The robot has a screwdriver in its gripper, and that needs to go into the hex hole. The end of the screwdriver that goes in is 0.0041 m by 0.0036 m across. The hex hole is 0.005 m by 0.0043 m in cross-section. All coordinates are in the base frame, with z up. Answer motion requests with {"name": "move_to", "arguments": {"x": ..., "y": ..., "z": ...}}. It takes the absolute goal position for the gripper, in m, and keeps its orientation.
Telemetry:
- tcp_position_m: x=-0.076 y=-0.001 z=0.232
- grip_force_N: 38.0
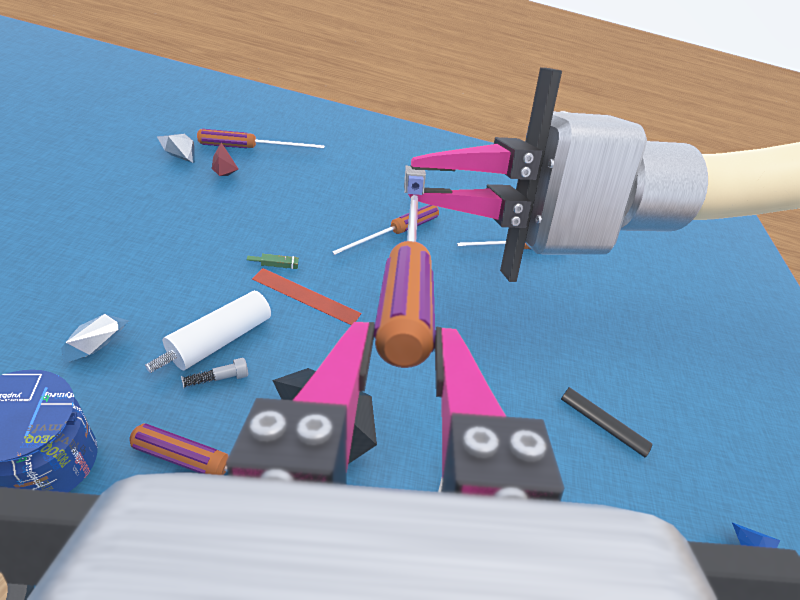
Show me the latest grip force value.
38.0 N
